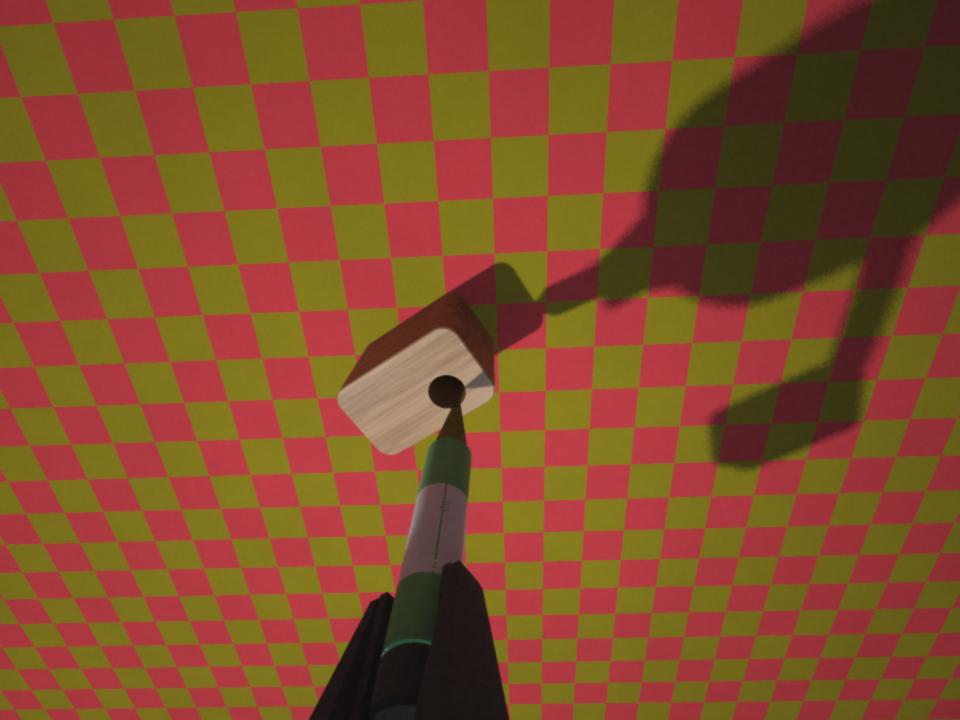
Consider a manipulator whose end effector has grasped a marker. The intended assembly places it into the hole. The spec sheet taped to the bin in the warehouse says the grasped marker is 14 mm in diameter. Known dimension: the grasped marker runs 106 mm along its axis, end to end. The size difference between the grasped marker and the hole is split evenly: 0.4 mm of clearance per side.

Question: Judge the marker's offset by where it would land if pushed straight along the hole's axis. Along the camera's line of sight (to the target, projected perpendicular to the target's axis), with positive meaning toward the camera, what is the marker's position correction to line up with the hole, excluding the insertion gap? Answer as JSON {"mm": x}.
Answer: {"mm": -1.1}
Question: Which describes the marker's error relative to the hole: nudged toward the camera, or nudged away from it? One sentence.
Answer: It's nudged toward the camera.
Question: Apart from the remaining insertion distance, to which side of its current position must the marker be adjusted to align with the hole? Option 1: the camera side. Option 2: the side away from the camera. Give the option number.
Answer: 2
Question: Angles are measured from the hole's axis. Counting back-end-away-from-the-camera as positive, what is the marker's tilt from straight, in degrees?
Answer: 3.3 degrees
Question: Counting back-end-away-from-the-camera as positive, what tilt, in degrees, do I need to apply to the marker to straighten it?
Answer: -3.3 degrees
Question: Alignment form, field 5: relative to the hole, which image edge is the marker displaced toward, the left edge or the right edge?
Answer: Right edge
